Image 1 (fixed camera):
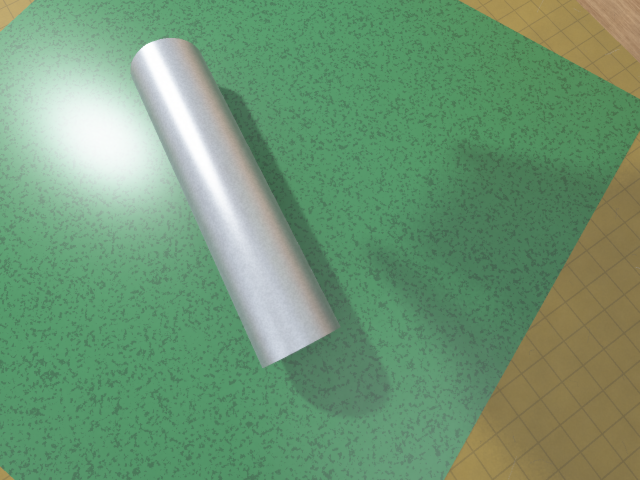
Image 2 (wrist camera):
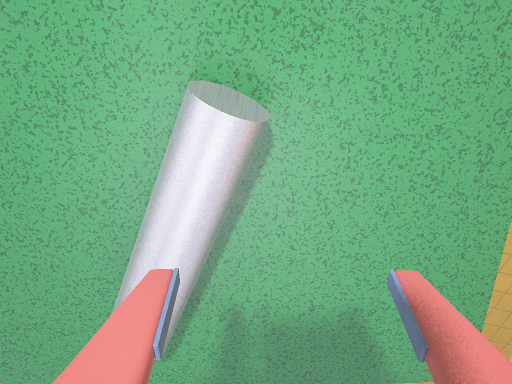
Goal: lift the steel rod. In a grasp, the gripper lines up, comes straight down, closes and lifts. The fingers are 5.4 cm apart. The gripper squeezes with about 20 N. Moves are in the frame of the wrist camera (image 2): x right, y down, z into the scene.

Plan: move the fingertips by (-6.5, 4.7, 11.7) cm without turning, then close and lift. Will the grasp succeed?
No

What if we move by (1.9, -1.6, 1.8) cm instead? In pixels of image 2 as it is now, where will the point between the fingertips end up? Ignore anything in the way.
(341, 211)

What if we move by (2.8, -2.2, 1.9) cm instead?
(371, 189)

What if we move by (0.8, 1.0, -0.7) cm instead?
(317, 321)

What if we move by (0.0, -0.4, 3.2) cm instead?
(277, 244)
